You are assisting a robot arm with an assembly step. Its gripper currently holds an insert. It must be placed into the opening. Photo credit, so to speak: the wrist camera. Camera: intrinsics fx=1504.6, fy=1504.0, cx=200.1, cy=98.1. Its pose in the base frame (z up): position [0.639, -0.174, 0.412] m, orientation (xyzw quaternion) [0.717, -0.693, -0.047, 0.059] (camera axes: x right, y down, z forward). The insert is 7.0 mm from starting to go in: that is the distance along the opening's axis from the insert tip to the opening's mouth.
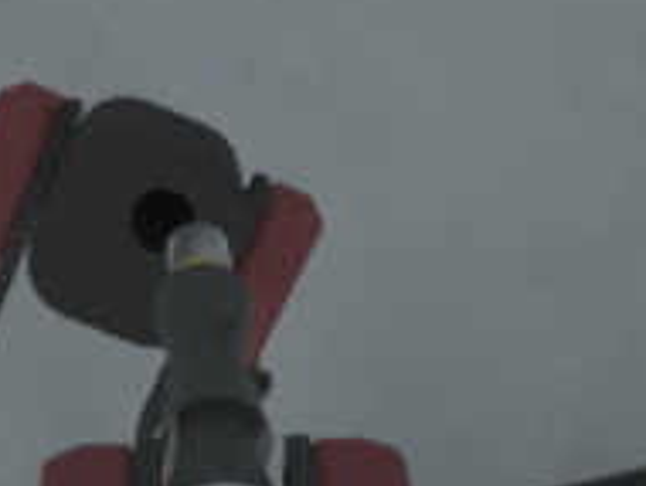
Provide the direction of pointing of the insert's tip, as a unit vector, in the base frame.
[0.28, 0.05, -0.96]

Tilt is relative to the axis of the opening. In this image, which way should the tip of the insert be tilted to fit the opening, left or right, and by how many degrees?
Right, 2 degrees

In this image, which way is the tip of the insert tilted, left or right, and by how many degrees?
Left, 2 degrees

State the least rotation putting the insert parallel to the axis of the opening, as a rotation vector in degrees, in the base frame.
[-3, 16, 0]

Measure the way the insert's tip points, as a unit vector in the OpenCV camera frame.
[-0.05, -0.42, 0.90]

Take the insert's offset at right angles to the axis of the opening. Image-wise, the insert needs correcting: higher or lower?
Higher

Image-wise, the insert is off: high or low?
Low

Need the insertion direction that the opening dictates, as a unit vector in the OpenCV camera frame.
[-0.02, -0.15, 0.99]

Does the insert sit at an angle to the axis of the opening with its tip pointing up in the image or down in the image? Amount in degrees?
16° up

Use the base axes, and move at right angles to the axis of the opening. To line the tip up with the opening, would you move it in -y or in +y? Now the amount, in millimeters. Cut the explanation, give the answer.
3 mm +y

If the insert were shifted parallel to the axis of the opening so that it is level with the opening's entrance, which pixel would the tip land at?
(196, 229)

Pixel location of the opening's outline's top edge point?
(162, 188)

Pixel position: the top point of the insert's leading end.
(197, 221)

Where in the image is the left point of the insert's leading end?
(166, 248)

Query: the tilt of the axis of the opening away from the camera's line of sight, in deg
13

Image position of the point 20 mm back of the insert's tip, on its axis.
(209, 377)

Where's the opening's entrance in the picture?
(162, 221)

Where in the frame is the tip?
(197, 247)

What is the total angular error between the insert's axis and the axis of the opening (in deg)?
17
